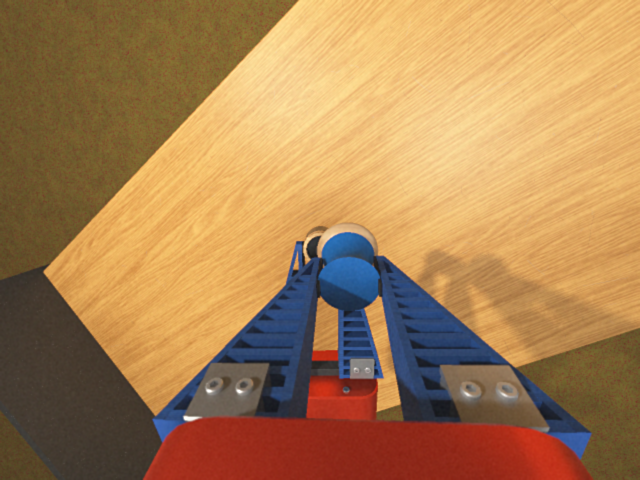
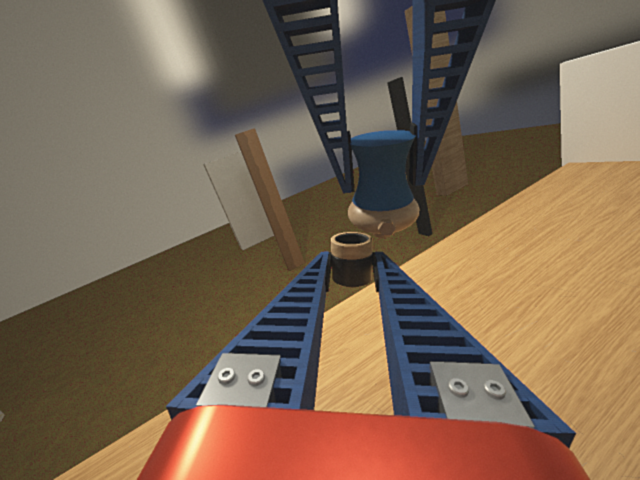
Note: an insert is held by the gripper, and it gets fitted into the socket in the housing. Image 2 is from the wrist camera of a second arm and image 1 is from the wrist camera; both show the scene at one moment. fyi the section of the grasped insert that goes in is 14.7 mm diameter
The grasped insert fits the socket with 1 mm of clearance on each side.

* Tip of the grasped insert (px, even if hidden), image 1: (347, 241)
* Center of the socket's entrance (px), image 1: (320, 249)
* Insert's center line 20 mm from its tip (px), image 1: (347, 256)
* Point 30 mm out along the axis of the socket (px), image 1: (319, 264)
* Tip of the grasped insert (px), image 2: (383, 232)
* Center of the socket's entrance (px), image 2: (351, 238)
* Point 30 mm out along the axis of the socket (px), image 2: (350, 181)
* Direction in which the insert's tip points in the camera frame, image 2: [0.13, 0.86, 0.49]
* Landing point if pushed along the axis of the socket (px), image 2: (383, 234)
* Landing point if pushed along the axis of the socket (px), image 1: (347, 241)
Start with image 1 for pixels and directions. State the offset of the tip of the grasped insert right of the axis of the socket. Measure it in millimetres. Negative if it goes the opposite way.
+16.9
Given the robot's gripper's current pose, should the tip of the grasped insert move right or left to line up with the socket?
Left
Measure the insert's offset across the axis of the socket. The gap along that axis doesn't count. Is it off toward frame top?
Yes
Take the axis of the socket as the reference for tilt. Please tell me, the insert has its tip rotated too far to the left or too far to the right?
Too far to the right.
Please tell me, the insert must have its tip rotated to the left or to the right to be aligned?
To the left.
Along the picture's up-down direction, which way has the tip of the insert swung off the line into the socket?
Upward
